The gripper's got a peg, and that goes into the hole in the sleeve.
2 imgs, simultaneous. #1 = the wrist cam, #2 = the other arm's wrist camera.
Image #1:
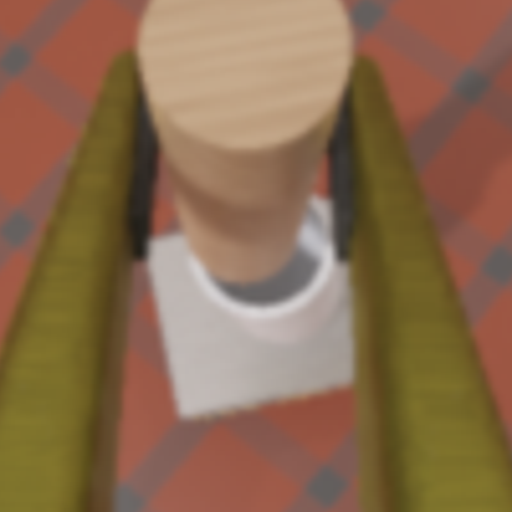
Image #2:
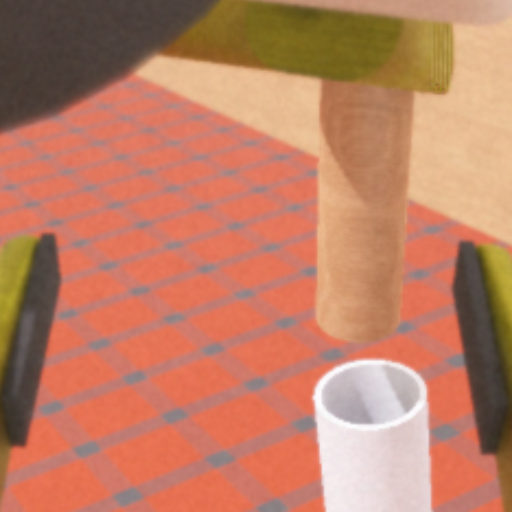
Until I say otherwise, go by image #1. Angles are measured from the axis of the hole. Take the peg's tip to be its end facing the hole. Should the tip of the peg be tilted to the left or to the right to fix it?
The tip should be tilted to the right.

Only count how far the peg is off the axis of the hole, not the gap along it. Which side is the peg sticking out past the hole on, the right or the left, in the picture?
left

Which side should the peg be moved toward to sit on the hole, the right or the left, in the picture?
right

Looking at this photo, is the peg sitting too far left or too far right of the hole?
It's sitting too far left.
